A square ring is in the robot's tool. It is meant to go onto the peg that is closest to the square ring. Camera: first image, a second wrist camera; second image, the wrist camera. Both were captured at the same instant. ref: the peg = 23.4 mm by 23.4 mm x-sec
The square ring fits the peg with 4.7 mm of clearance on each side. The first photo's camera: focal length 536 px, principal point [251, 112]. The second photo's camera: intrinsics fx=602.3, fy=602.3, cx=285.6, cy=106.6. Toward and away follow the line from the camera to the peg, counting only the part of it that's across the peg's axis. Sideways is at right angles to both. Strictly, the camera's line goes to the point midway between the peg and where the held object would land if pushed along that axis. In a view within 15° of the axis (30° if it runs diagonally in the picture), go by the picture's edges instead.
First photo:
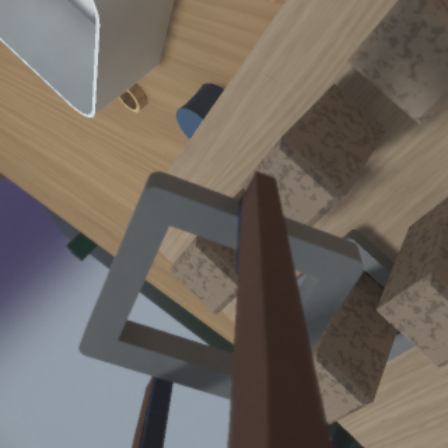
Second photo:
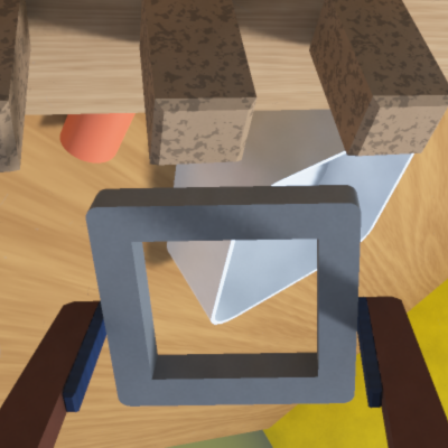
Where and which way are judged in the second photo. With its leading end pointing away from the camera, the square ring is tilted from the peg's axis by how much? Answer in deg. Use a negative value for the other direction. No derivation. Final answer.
25

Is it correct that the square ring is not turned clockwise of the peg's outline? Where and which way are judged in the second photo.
Yes

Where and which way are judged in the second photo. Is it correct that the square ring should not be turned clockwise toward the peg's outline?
No

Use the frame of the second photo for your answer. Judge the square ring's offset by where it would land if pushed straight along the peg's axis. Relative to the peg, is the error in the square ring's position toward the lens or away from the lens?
Toward the lens

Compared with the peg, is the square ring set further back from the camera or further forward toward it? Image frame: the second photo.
Further forward

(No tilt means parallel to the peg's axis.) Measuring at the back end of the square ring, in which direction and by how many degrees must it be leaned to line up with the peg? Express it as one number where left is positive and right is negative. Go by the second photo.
-11°

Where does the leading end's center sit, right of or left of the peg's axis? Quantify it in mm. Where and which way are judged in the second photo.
right, 1.0 mm

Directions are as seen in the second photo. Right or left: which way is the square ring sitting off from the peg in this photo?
right
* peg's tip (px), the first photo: [287, 193]
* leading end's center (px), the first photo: [217, 289]
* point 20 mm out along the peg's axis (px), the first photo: [255, 233]
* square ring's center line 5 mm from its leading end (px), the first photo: [216, 306]
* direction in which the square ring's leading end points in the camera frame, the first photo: [0.00, -0.40, 0.92]
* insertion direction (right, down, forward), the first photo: [0.46, -0.38, 0.80]
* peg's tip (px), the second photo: [202, 138]
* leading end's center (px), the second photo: [232, 290]
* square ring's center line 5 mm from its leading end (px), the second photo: [230, 308]
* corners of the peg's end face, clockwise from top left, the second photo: [164, 111], [248, 109], [236, 161], [159, 165]
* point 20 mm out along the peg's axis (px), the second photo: [214, 208]
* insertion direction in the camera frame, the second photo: [-0.22, -0.73, 0.65]
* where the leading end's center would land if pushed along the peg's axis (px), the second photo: [206, 134]
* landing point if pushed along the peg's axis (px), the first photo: [289, 197]

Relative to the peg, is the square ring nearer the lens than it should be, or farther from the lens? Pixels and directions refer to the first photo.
Farther

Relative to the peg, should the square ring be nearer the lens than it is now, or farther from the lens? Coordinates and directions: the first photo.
Nearer
